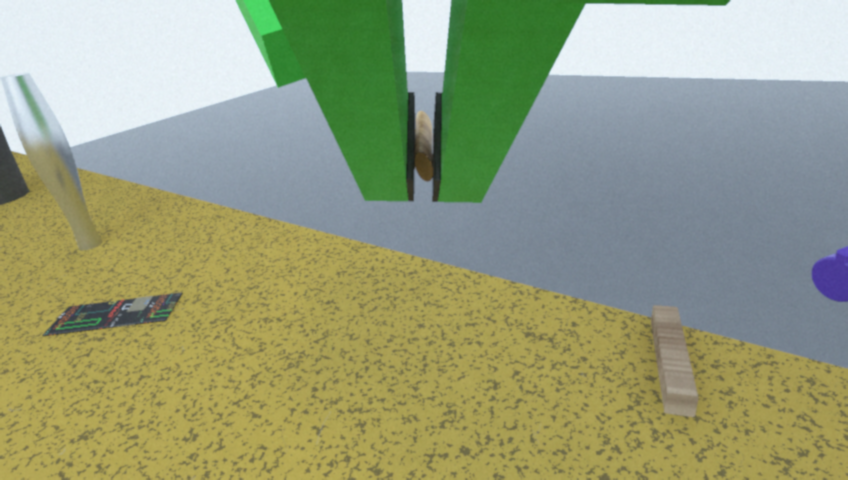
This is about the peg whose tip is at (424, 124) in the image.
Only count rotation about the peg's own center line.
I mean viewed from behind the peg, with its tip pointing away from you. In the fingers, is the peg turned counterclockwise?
Yes

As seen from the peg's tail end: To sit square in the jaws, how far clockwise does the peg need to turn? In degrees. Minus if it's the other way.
18

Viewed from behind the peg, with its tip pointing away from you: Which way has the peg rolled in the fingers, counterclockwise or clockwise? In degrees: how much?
Counterclockwise, 18°

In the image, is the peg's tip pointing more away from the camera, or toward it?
Away
